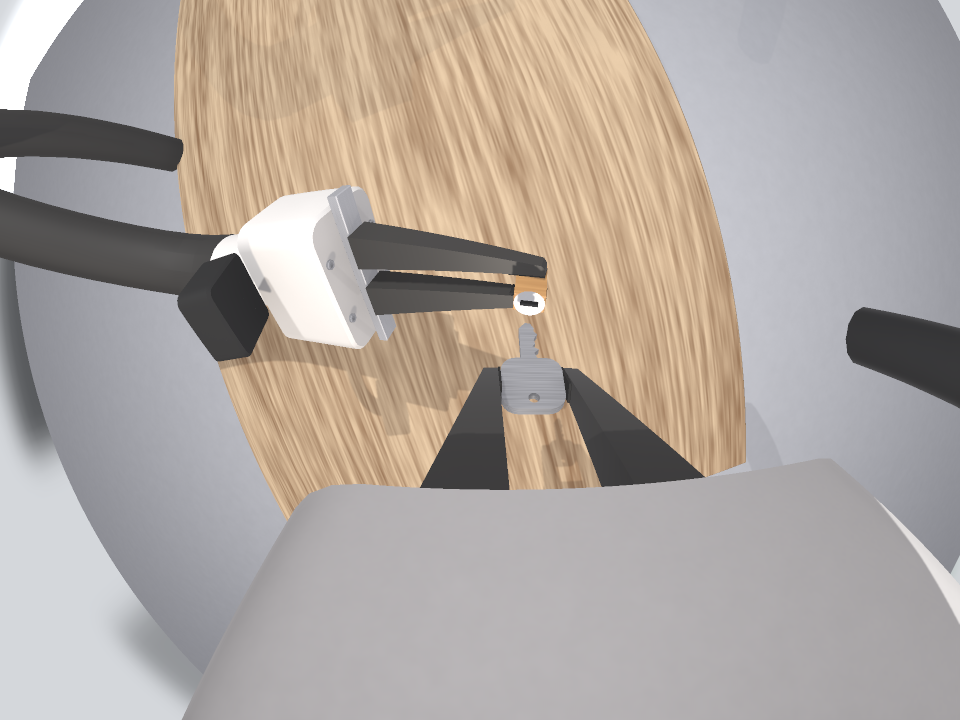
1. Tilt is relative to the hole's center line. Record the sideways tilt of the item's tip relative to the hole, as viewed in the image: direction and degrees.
Left, 7.8°
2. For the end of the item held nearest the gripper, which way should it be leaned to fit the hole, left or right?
left
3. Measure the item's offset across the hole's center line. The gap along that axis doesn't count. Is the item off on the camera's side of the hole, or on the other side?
the other side
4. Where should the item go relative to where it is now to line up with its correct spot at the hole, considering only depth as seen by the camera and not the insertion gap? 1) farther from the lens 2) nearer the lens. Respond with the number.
2
